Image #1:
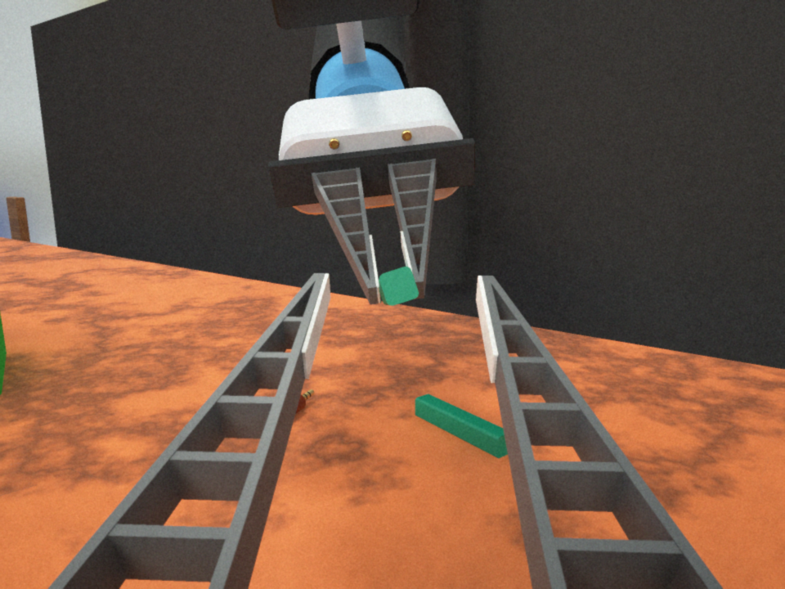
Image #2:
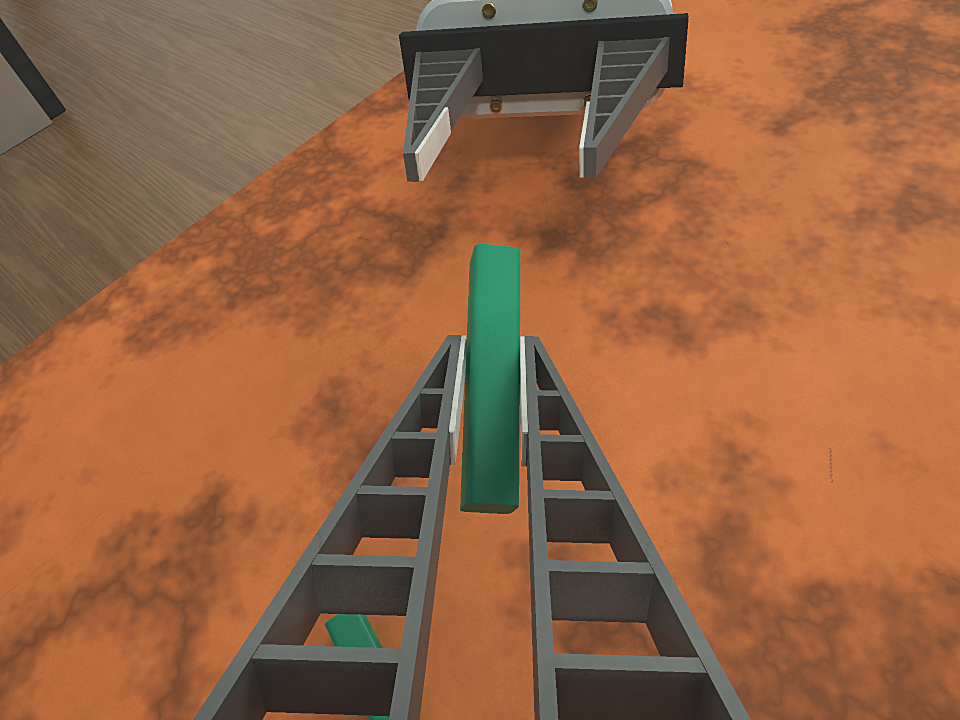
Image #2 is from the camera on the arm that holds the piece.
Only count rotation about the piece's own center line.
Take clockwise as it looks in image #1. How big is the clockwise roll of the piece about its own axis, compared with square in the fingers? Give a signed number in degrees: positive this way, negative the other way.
-11
